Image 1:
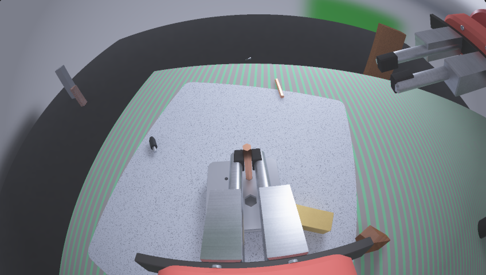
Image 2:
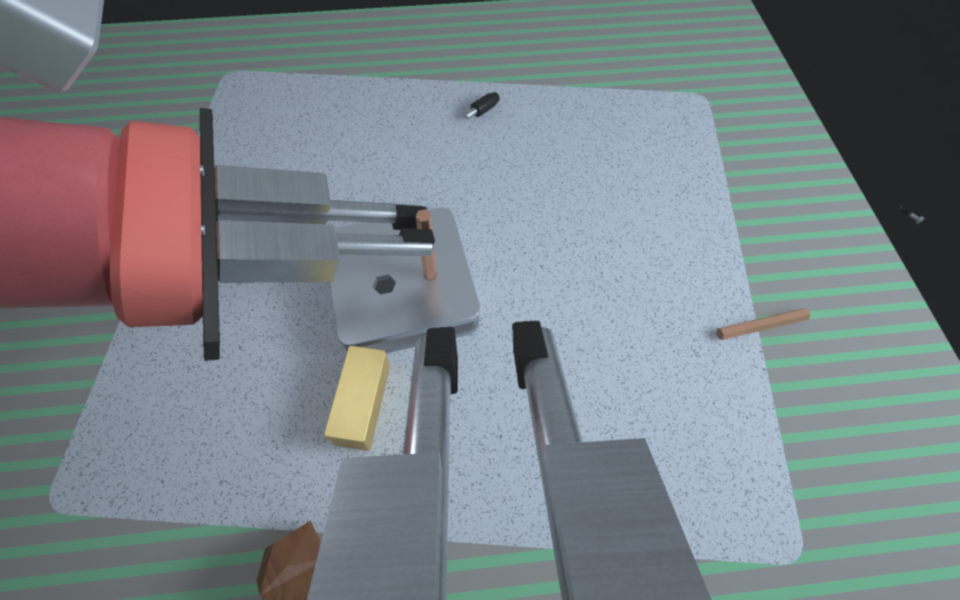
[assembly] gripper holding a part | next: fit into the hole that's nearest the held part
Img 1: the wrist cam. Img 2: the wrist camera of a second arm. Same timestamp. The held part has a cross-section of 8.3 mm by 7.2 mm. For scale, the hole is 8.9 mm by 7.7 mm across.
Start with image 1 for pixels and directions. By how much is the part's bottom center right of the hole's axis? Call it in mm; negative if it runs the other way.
0

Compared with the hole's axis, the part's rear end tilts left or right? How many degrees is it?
0°

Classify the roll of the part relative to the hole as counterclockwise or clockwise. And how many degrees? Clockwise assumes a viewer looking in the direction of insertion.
0°

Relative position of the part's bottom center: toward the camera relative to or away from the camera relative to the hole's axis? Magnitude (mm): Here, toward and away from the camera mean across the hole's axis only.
0 mm

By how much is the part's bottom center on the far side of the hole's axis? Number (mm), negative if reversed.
0

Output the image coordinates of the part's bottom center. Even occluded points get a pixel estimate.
(249, 177)

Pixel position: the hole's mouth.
(249, 177)

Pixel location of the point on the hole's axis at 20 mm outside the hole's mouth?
(248, 169)

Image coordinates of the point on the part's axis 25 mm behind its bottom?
(248, 166)

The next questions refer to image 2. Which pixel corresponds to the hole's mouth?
(430, 274)

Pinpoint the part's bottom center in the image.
(430, 274)

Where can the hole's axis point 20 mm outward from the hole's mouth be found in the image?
(428, 257)

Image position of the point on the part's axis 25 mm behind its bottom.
(427, 252)

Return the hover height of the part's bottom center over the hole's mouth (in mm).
0 mm

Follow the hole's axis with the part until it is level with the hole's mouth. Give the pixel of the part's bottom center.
(430, 274)

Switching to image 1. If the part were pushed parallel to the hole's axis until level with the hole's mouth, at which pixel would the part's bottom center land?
(249, 177)
